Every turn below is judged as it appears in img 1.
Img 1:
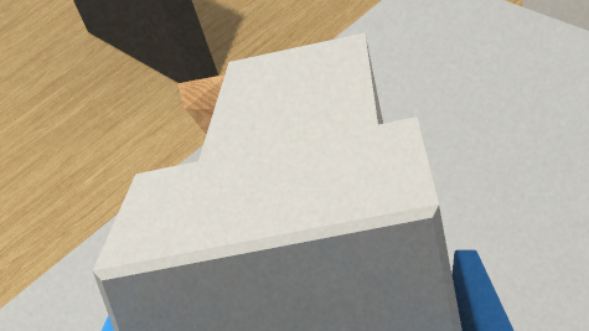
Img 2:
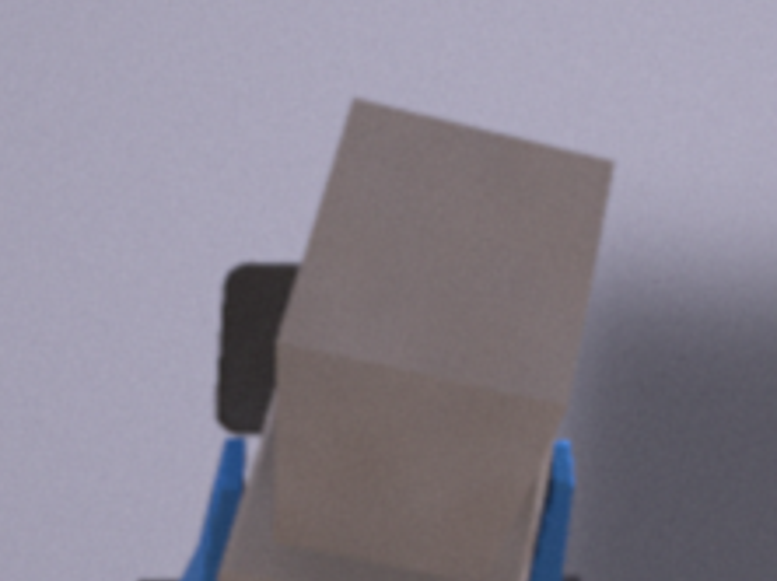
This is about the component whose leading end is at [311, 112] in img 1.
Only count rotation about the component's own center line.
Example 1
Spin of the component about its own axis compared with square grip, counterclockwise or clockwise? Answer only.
Counterclockwise
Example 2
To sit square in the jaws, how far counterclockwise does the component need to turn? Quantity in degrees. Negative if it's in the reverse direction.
-12
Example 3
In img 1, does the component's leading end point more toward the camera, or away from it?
Away
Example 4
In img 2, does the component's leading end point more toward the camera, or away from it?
Toward
